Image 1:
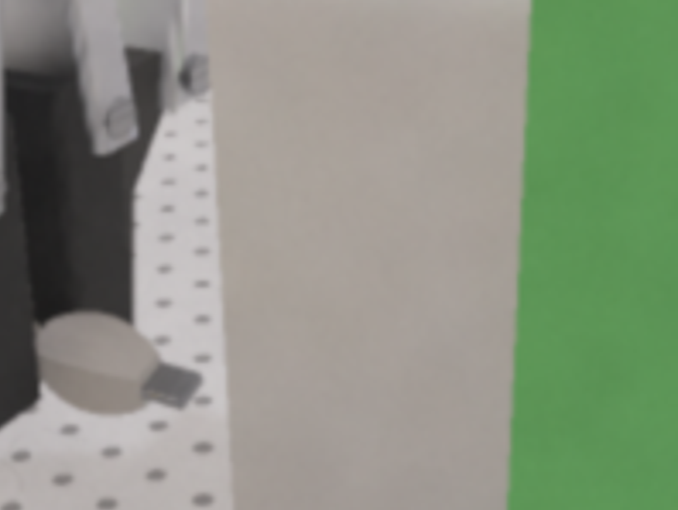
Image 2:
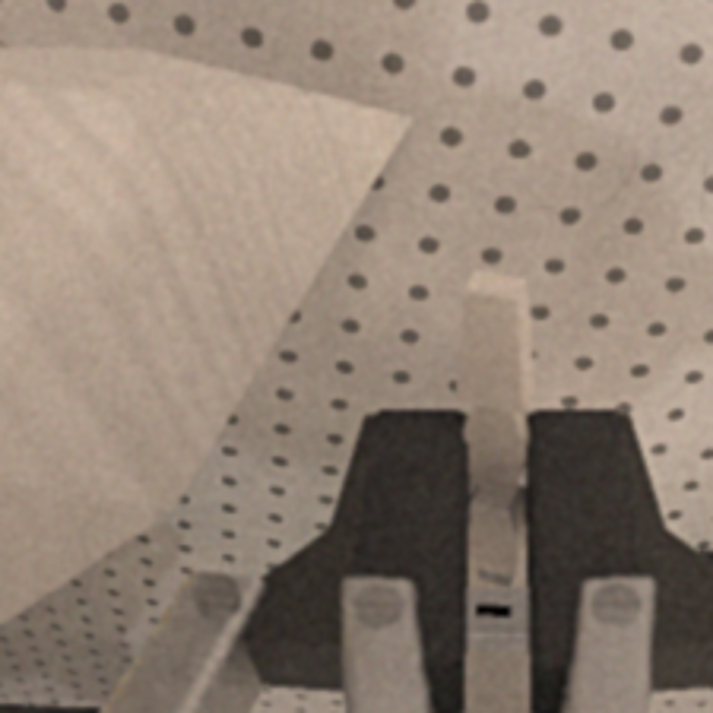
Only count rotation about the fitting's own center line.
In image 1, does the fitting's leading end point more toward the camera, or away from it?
toward

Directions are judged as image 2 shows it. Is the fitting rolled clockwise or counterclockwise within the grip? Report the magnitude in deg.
18° clockwise
